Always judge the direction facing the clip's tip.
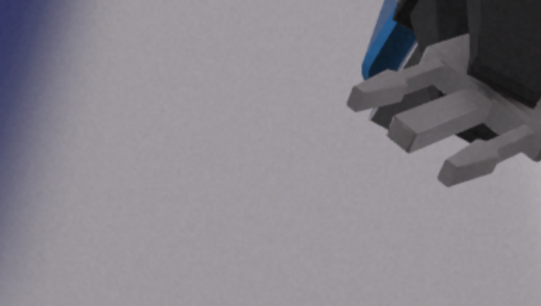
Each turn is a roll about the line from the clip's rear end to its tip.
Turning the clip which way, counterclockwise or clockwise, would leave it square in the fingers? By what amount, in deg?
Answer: clockwise, 7 deg

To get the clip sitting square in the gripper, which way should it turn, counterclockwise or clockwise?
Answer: clockwise
